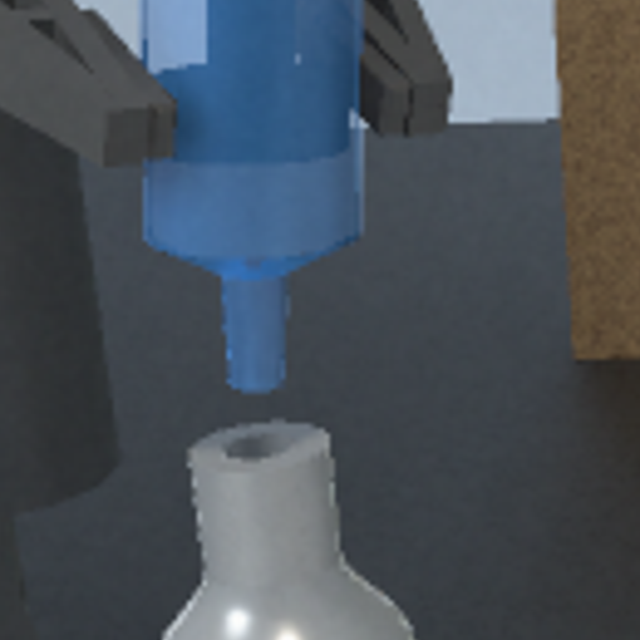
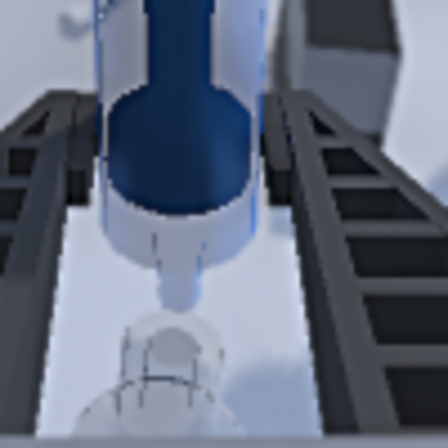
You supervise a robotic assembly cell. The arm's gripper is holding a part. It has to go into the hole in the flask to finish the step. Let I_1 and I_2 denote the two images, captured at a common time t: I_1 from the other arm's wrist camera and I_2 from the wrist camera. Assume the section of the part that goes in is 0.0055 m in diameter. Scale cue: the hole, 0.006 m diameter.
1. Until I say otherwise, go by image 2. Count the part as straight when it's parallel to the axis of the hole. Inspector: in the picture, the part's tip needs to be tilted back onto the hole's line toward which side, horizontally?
Left
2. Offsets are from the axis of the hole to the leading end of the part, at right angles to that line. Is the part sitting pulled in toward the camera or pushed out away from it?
Pushed out away from the camera, 1.7 mm.
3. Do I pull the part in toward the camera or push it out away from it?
Pull it in toward the camera, 1.7 mm.
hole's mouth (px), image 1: [259, 446]
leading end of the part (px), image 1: [257, 383]
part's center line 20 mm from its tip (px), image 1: [252, 140]
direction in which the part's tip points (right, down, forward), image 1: [-0.03, 0.90, 0.43]
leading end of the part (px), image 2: [179, 298]
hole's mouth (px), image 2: [173, 346]
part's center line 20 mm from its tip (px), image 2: [179, 163]
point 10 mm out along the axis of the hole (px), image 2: [180, 283]
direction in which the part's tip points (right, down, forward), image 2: [0.00, 0.82, 0.58]
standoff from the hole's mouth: 6.0 mm
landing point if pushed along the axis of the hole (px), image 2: [174, 335]
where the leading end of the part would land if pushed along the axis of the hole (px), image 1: [265, 452]
